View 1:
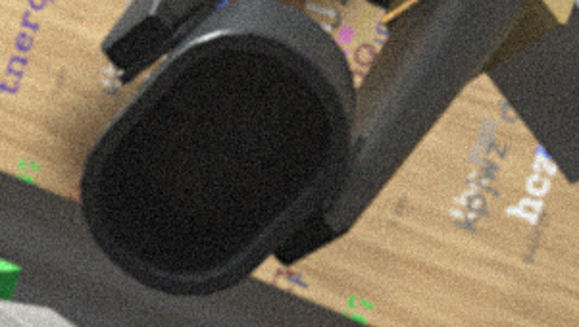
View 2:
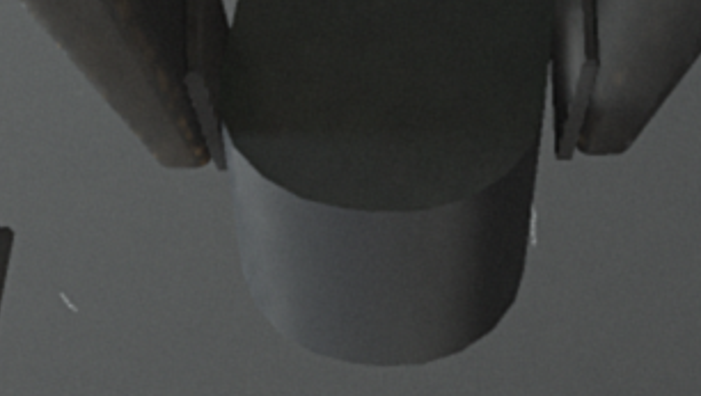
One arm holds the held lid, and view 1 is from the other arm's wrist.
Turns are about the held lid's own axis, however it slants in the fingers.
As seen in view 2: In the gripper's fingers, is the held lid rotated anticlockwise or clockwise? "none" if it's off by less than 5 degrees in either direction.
Clockwise
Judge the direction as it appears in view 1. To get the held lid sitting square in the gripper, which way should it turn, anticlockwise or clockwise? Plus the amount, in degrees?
8 degrees clockwise
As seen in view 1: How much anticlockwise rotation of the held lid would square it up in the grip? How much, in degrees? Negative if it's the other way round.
-8
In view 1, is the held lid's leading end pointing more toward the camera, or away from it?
Toward
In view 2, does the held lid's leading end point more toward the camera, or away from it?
Away
